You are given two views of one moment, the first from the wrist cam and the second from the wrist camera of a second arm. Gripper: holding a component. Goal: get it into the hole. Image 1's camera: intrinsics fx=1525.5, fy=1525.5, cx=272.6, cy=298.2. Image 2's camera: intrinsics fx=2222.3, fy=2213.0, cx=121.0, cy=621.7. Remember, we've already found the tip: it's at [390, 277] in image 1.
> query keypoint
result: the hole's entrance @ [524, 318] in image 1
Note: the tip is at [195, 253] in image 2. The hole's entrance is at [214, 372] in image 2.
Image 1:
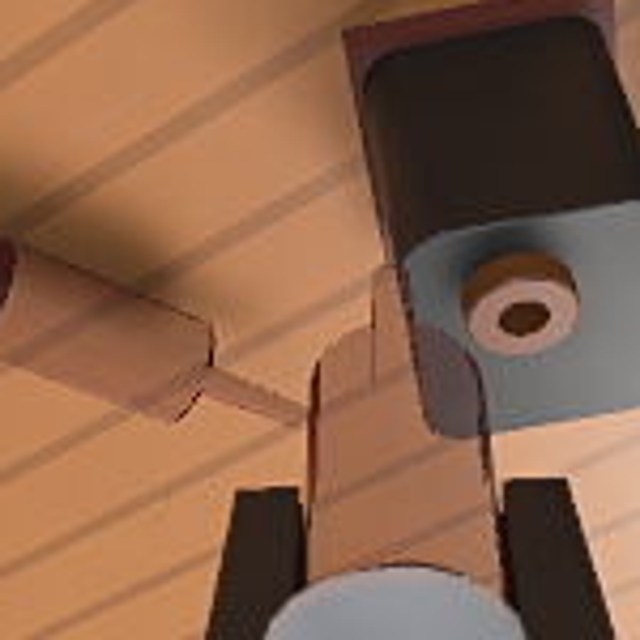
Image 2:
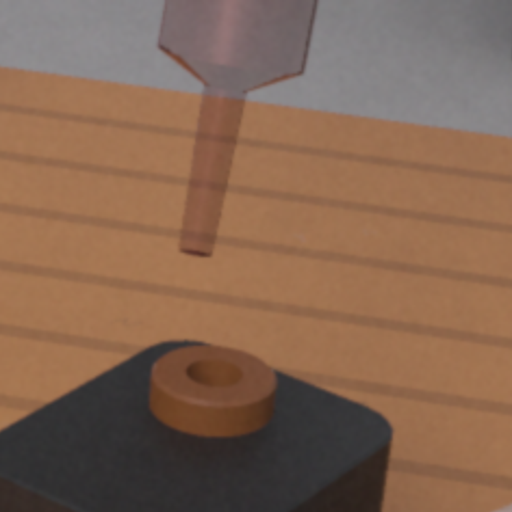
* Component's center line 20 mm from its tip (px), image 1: [395, 386]
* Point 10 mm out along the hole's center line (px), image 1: [541, 386]
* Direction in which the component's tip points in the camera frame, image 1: [0.04, -0.52, 0.85]
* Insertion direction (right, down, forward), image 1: [-0.08, -0.73, 0.68]
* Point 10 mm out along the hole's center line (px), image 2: [222, 286]
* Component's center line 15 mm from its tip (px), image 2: [220, 117]
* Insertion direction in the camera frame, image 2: [-0.05, 0.82, 0.57]
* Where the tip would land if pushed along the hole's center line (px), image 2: [192, 285]
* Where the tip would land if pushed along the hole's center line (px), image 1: [385, 250]
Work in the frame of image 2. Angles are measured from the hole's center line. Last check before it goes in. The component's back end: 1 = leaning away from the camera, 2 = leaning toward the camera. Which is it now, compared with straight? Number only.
1
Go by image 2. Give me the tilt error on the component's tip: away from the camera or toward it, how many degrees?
Toward the camera, 16°
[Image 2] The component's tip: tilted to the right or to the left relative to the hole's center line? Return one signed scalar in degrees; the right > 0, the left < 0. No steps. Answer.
-6
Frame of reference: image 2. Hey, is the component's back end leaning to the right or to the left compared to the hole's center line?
Right
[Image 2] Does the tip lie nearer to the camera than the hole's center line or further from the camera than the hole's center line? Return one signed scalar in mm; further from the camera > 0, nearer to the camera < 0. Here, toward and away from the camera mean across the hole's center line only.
20
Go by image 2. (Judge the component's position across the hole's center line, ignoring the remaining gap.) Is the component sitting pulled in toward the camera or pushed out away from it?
Pushed out away from the camera, 20 mm.
